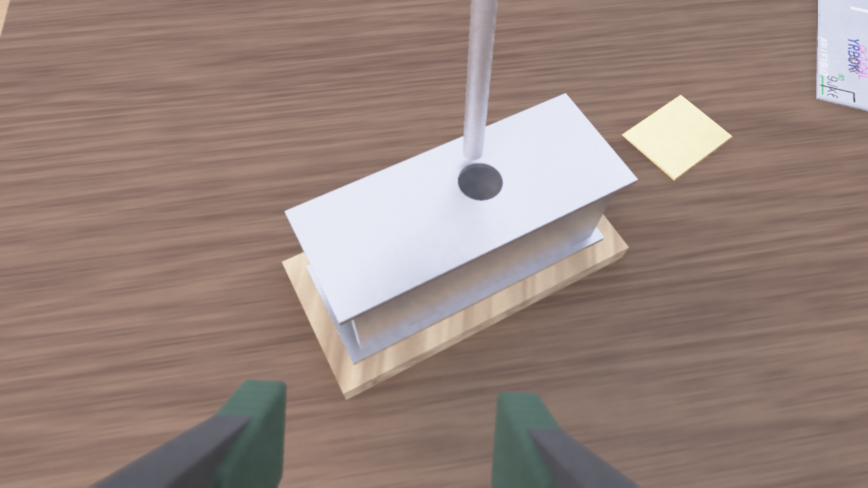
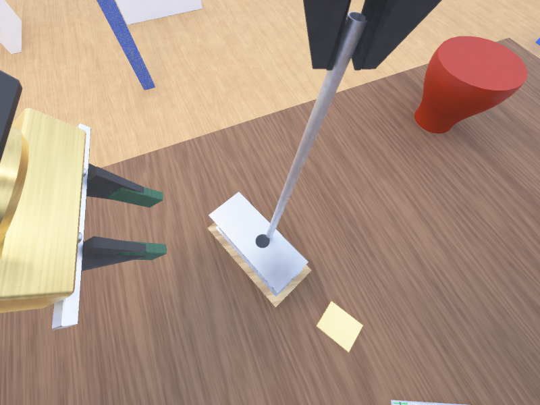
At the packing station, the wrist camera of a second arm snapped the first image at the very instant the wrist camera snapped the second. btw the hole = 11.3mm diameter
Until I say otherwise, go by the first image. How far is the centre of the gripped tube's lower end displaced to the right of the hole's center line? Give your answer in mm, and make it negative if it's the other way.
-2.8
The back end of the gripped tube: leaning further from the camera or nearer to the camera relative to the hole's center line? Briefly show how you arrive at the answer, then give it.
If it were straight, the gripped tube would be seen about 37° from end-on
It's seen about 45° from end-on
Its back end leans 45 - 37 = 8° further from the camera, so its lower end points nearer to the camera
Answer: further
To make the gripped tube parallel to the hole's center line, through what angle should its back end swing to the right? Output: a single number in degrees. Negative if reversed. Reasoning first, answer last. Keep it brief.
Lower end at (472, 152)
30 mm back along its center line: (480, 47)
If it were straight, that would be at (484, 61)
The difference has a component of 6.0 px to the left
At about 4.93 px/mm, that's 6.0 / 4.93 = 1.2 mm
Its back end leans asin(1.2 / 30) = 2° that way, so its lower end points to the right
Answer: 2
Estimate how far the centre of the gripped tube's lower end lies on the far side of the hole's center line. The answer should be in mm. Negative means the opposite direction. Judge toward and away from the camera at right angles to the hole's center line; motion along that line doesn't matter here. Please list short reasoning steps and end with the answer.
The first image: lower end at (472, 152), hole at (480, 181)
The second image: lower end at (269, 235), hole at (262, 240)
Let g be the gap along the axis, d the offset away from the first image's camera, and s the offset to the right in the first image
s ≈ -2.8 mm
In the first image it looks 6.6 mm out along the axis: 0.57 g + 0.82 d + 0.01 s = 6.6
In the second image it looks 5.3 mm across the axis (right is positive): 1.0 d + 0.05 s = 5.3
Solving: g = 3.8 mm, d = 5.4 mm
Answer: 5.4
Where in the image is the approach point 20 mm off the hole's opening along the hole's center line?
(488, 129)
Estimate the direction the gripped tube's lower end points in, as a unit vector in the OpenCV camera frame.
[0.00, 0.59, 0.80]
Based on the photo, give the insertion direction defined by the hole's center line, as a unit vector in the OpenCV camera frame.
[-0.02, 0.47, 0.88]
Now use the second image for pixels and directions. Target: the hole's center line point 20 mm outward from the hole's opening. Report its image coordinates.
(262, 232)
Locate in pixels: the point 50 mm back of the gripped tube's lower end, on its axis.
(281, 204)
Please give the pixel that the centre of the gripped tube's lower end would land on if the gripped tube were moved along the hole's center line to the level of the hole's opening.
(269, 236)
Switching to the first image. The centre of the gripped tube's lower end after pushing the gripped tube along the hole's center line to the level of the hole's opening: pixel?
(471, 162)
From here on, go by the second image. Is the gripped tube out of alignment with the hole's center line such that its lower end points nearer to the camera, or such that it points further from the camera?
nearer
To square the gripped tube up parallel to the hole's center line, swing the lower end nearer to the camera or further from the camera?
further
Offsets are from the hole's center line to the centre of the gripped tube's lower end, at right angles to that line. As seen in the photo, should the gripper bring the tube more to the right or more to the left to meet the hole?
It should bring it more to the left.
